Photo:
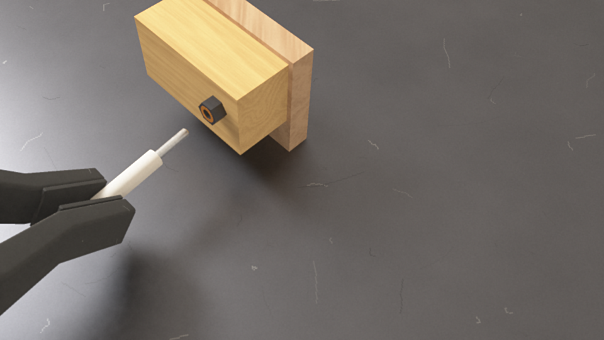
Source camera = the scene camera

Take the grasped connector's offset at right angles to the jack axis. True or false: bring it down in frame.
False
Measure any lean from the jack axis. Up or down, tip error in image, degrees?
Up 5°
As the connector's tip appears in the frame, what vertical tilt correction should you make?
Tip tilted down
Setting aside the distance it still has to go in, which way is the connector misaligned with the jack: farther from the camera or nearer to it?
Farther
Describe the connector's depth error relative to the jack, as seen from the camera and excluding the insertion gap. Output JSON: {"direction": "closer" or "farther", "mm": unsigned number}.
{"direction": "farther", "mm": 17.2}
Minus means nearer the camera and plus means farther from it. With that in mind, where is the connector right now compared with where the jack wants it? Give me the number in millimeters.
+17.2 mm
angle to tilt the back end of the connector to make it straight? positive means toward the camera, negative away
-4°
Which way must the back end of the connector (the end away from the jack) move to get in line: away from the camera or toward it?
Away from the camera
